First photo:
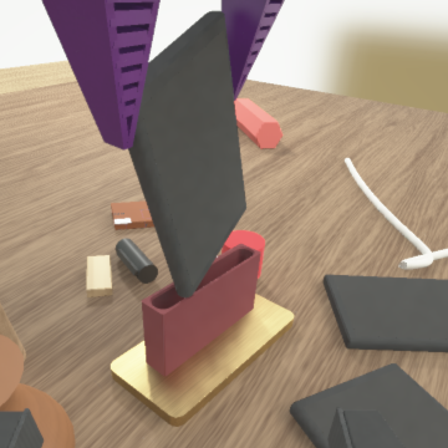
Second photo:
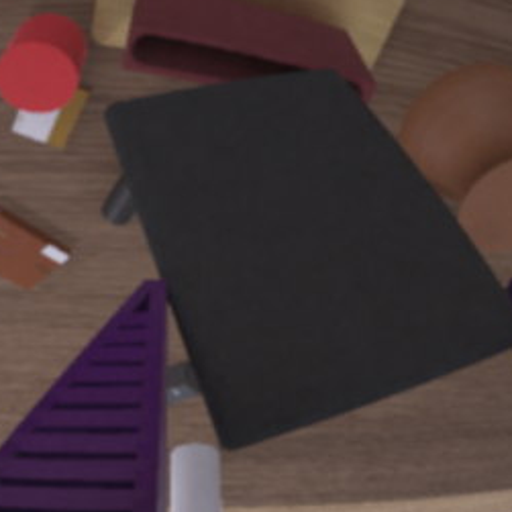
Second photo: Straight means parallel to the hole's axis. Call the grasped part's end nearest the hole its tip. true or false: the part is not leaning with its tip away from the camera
true
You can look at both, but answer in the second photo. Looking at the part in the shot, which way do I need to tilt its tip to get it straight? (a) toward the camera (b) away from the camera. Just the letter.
b
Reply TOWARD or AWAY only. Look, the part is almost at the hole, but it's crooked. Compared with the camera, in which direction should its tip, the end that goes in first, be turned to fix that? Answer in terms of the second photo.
AWAY
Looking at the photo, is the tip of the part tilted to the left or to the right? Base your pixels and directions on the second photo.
To the left.
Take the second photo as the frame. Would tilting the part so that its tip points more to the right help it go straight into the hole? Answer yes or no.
yes
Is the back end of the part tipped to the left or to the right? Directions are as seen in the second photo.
right
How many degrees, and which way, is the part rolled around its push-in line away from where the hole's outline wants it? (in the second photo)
14° counterclockwise.
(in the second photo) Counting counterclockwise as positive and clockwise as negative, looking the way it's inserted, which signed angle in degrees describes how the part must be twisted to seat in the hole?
-14°
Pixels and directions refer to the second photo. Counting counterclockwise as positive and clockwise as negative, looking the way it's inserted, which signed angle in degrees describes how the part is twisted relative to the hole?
14°
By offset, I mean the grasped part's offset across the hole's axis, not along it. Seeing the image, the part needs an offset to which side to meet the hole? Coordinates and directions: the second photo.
The right
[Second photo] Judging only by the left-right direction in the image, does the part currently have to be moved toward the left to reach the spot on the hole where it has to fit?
No
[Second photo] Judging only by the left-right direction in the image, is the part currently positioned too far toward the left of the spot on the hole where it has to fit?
Yes
